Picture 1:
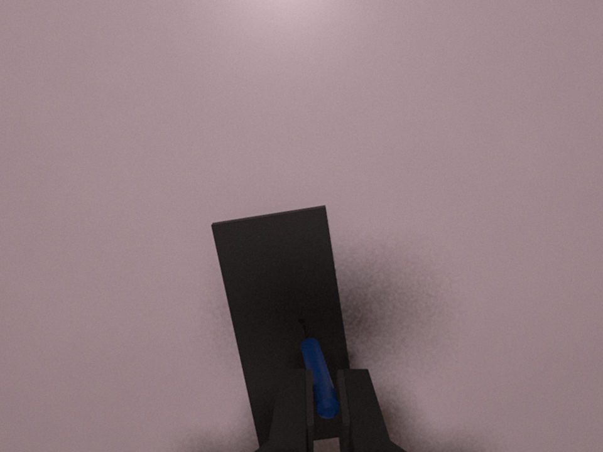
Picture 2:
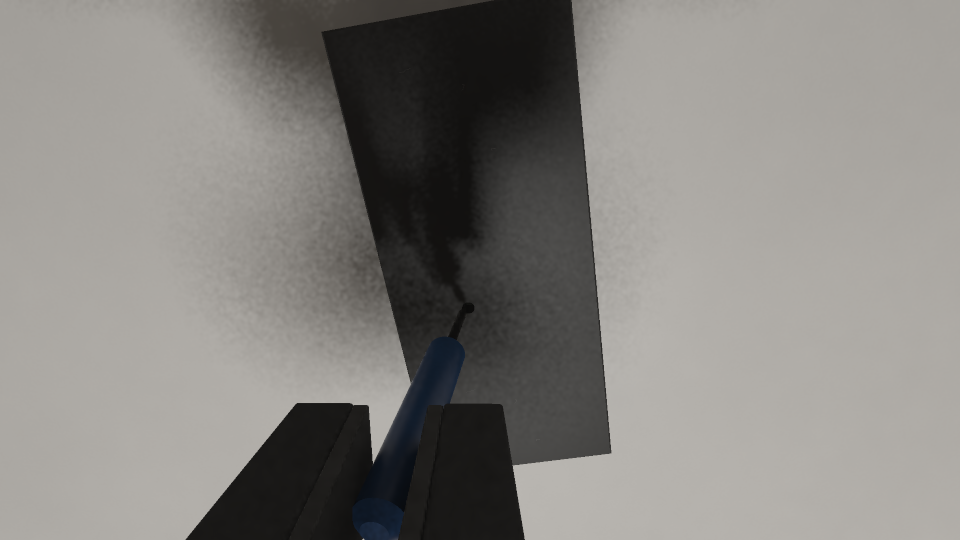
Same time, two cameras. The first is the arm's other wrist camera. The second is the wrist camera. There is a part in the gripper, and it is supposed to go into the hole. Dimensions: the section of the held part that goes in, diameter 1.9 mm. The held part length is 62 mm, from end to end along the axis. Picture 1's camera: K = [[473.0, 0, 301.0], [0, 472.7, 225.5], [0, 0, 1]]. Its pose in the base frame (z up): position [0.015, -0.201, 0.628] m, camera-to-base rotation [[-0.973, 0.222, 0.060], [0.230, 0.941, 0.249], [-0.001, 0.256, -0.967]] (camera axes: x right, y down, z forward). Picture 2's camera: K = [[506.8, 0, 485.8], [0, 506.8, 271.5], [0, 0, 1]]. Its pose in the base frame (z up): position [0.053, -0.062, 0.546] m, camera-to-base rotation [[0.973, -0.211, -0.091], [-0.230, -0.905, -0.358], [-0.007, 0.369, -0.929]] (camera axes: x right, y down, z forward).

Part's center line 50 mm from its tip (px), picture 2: (402, 463)
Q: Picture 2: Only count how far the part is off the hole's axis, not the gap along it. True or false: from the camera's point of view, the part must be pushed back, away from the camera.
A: True
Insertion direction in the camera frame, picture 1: [0.00, -0.26, 0.97]
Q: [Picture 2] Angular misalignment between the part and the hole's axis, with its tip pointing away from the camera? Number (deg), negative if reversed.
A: -1.1
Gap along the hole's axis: 1.4 mm
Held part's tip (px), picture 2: (464, 307)
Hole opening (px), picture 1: (301, 320)
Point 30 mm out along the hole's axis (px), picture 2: (461, 380)
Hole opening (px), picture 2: (468, 307)
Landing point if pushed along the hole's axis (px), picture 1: (303, 321)
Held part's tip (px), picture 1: (303, 323)
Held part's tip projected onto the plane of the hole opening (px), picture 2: (464, 305)
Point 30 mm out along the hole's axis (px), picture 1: (301, 356)
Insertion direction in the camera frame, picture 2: [0.01, -0.37, 0.93]
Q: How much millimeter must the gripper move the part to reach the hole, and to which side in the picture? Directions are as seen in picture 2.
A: 0.9 mm to the right
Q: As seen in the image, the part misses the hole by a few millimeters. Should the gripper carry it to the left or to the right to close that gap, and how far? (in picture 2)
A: To the right, 0.9 mm
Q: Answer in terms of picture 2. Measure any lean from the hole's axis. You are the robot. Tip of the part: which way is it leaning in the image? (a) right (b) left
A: a
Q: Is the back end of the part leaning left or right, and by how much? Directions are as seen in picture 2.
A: Left, 7.4°
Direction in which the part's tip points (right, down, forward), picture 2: [0.14, -0.37, 0.92]
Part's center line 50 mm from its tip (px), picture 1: (323, 390)
